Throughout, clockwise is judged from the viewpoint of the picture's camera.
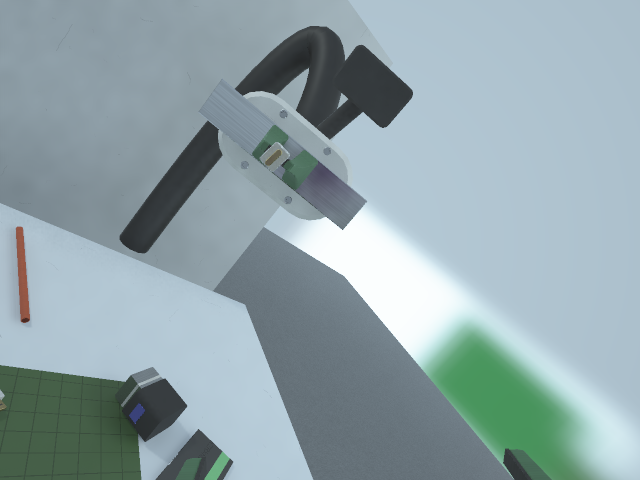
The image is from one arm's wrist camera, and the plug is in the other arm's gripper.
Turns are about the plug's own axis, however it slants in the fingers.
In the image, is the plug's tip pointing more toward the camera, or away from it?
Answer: Toward
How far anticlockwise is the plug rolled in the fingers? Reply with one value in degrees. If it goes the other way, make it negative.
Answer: -9
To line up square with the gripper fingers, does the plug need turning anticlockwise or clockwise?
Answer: Anticlockwise
